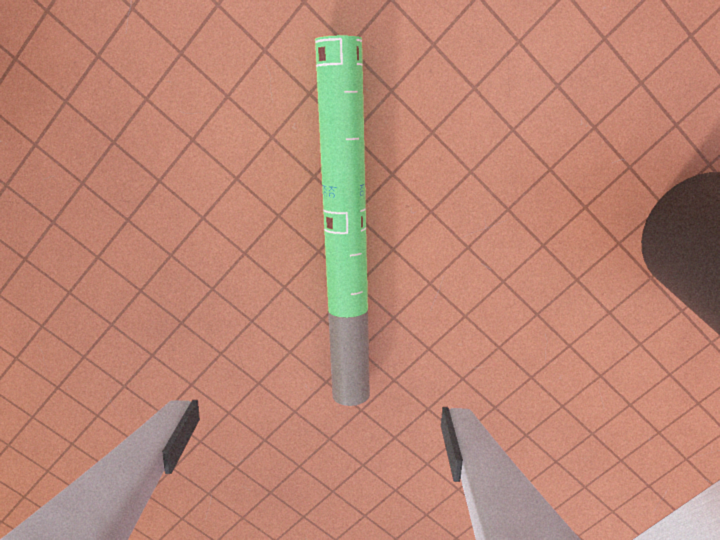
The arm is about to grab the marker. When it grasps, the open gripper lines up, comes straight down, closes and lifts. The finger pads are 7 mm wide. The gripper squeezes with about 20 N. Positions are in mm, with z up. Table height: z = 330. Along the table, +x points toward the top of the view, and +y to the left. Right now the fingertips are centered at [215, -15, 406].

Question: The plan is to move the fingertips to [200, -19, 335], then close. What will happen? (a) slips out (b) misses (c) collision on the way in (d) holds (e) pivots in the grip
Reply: d

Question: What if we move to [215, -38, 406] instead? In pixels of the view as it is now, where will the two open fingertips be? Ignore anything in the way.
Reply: [280, 409] and [522, 416]
